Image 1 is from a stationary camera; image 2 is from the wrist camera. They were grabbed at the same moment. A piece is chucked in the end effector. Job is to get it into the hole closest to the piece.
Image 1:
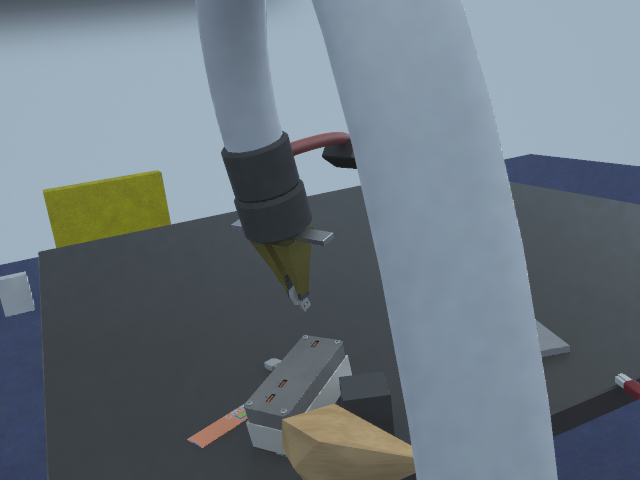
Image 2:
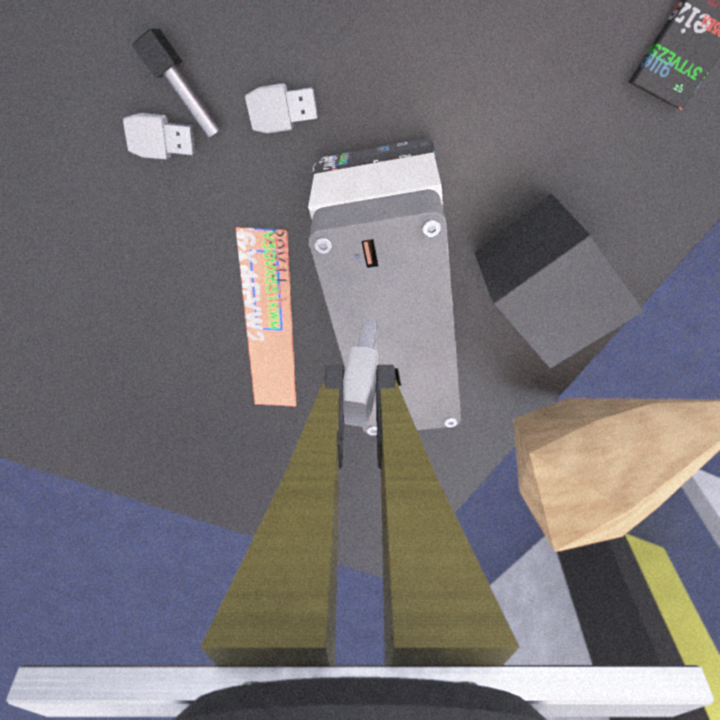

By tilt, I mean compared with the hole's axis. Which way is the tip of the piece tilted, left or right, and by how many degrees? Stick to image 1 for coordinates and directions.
Right, 14 degrees
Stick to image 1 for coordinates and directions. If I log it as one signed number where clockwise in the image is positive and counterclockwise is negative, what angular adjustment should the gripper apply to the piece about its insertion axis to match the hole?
-11°
